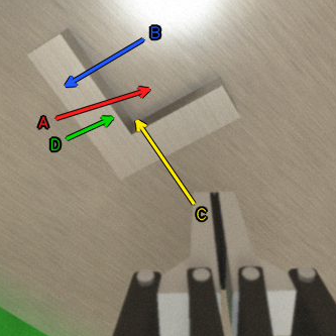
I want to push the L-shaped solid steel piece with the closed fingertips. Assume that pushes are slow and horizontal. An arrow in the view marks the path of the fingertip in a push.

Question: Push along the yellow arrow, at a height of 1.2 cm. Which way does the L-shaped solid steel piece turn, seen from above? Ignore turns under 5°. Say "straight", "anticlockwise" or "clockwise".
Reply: straight

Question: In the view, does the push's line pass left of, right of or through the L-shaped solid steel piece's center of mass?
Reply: Through it

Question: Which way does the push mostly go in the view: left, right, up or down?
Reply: up

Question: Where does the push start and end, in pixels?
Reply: From [193, 203] to [137, 121]
